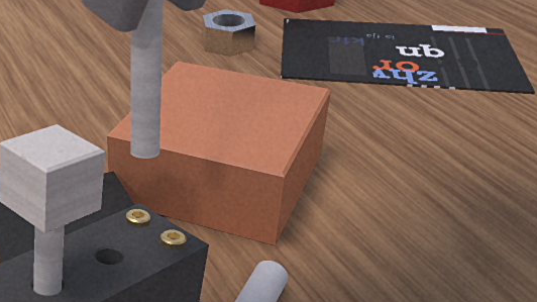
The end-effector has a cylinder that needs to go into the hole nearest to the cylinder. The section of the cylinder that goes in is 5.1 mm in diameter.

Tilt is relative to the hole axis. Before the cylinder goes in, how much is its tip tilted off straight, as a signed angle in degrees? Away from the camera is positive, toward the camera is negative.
-3°
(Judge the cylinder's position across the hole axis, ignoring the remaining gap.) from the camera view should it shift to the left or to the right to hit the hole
to the left
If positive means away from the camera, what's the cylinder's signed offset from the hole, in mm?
-3.1 mm
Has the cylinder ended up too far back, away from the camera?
No
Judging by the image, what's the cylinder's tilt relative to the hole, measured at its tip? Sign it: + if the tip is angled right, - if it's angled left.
5°
